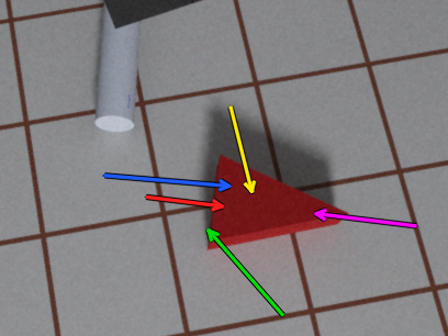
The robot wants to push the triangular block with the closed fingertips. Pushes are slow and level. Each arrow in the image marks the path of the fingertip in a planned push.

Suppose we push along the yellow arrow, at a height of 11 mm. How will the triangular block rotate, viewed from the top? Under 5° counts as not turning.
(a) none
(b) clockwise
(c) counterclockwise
c
